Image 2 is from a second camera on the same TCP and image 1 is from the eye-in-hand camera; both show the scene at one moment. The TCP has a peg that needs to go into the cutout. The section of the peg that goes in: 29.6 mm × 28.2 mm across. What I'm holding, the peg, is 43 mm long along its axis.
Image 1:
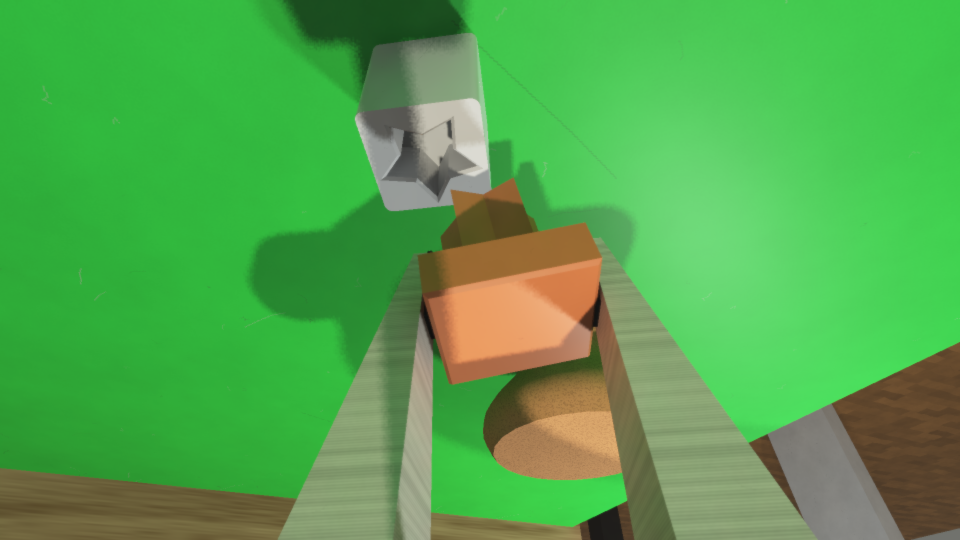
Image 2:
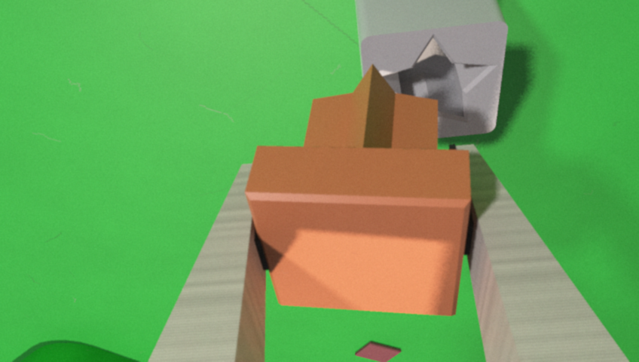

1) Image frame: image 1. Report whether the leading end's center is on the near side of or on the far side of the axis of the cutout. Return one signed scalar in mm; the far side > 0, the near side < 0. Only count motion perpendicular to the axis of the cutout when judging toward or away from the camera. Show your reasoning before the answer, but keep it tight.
Image 1: leading end at (485, 216), cutout at (428, 160)
Image 2: leading end at (375, 114), cutout at (432, 88)
Let g be the gap along the axis, d the offset away from image 1's camera, and s the offset to the right in image 1
s ≈ 18.0 mm
In image 1 it looks 14.8 mm out along the axis: 0.59 g + 0.8 d - 0.08 s = 14.8
In image 2 it looks 2.8 mm out along the axis: 0.66 g - 0.71 d - 0.25 s = 2.8
Solving: g = 18.3 mm, d = 6.8 mm
So: 6.8
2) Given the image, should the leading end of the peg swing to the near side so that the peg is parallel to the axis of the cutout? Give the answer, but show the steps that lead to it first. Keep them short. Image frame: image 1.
If it were straight, the peg would be seen about 43° from end-on
It's seen about 42° from end-on
Its tail end leans 43 - 42 = 1° to the near side, so its leading end points to the far side
So: yes
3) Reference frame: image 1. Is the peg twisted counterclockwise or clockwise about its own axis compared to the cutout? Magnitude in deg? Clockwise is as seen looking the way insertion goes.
clockwise, 1 degree
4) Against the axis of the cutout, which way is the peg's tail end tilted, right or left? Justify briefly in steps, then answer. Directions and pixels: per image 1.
Leading end at (485, 216)
30 mm back along its center line: (506, 291)
If it were straight, that would be at (489, 293)
The difference has a component of 16.8 px right
At about 3.81 px/mm, that's 16.8 / 3.81 = 4.4 mm
Its tail end leans asin(4.4 / 30) = 8° that way, so its leading end points left
So: right
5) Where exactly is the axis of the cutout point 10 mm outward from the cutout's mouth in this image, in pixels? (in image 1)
(426, 180)
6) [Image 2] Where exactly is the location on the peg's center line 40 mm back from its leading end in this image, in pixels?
(361, 250)
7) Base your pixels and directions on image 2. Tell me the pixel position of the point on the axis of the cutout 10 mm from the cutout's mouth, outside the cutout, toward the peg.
(438, 113)
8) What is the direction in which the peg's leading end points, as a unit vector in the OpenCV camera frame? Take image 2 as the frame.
[0.13, -0.76, 0.64]
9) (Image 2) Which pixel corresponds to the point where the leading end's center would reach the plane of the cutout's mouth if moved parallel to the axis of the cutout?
(369, 67)
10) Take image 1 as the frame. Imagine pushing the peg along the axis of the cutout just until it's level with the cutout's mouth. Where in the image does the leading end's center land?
(484, 178)
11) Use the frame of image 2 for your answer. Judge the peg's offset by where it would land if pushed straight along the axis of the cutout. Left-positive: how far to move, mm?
-15.5 mm
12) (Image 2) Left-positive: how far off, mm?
15.5 mm
